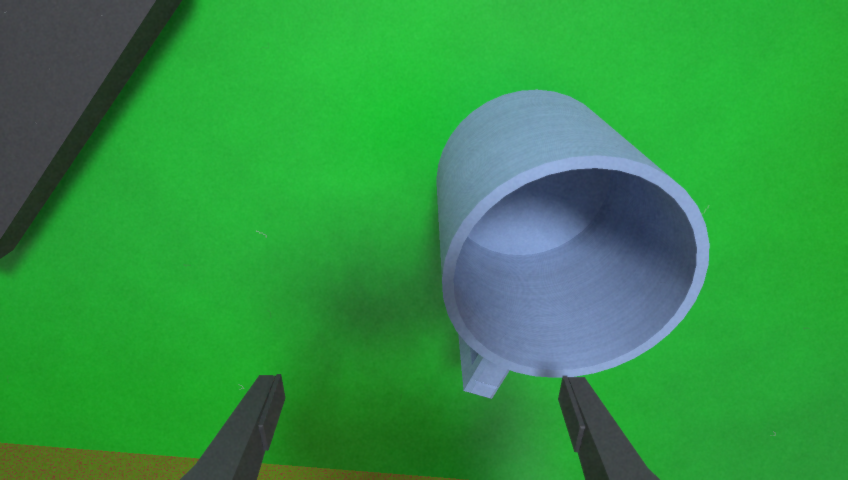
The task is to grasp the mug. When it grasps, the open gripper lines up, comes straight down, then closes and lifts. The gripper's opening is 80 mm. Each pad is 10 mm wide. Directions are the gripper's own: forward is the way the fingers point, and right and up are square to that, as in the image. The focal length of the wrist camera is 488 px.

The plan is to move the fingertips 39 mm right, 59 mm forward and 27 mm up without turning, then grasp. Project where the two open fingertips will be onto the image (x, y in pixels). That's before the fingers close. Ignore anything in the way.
(420, 212) and (637, 213)

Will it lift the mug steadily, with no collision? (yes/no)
no

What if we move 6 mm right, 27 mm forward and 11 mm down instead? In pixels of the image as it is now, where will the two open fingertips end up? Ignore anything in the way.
(325, 351) and (554, 352)

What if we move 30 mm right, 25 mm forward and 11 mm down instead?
(394, 353) and (625, 355)

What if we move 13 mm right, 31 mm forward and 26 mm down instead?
(348, 373) and (563, 374)

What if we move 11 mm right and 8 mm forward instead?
(325, 365) and (588, 367)
